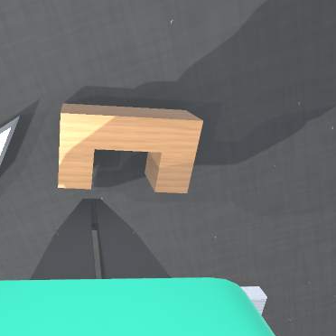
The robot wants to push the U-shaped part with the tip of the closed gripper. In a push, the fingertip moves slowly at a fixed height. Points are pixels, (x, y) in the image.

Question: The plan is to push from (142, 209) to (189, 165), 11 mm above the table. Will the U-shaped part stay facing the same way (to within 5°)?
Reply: No
